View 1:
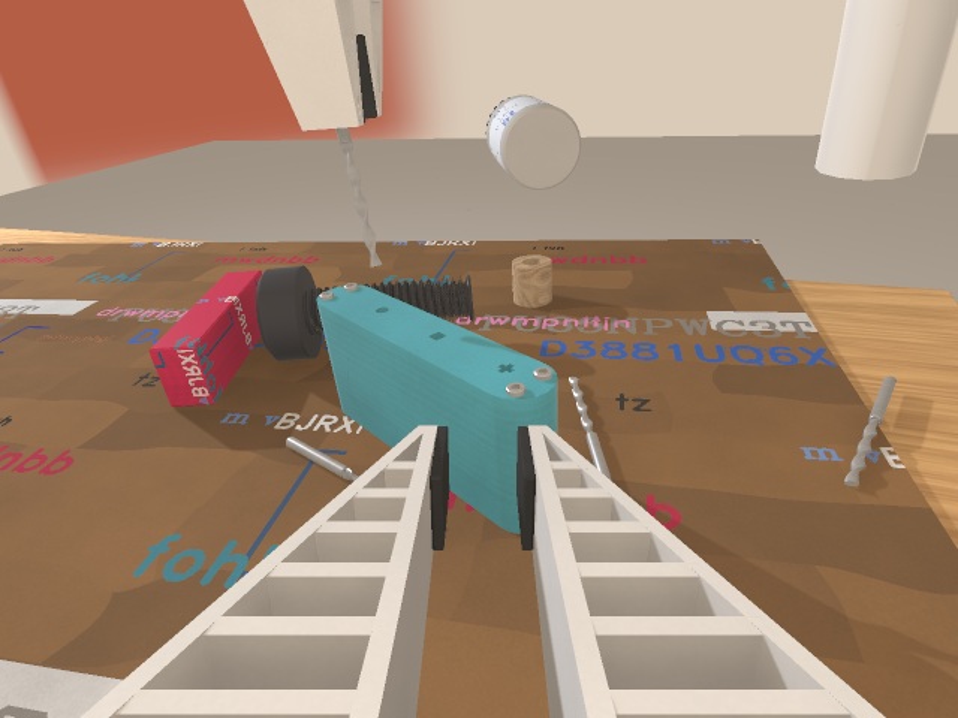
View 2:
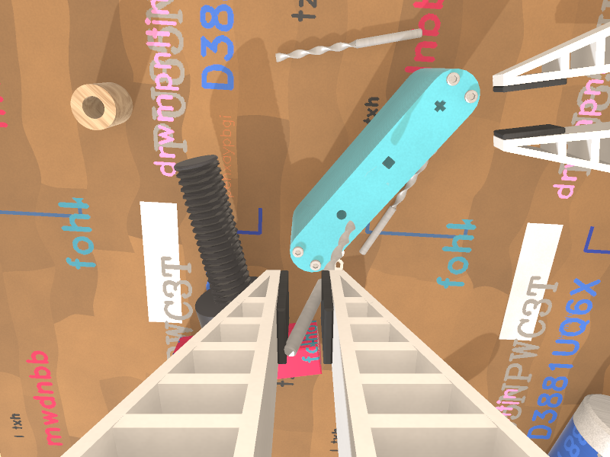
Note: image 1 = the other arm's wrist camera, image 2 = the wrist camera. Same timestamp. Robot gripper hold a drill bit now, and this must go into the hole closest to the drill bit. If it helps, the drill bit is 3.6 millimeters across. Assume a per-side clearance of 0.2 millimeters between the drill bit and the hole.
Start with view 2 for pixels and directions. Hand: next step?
Tilt the drill bit's back end 22° right and 6° closer to the camera, pivoting on its leading end. Shift the drill bit 2.9 mm left and 0.7 mm farther from the camera. Then push it straight in.
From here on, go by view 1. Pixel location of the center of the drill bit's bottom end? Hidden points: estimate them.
(376, 266)
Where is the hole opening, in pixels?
(382, 310)
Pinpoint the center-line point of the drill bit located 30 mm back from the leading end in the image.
(350, 160)
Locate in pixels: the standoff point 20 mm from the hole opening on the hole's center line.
(371, 247)
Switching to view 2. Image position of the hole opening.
(341, 214)
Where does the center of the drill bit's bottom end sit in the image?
(352, 224)
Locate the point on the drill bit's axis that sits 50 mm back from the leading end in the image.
(306, 316)
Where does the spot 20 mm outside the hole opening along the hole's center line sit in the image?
(345, 232)
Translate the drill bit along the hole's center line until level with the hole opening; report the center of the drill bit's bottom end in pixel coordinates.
(348, 211)
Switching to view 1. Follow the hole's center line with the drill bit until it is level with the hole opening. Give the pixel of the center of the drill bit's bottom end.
(384, 313)
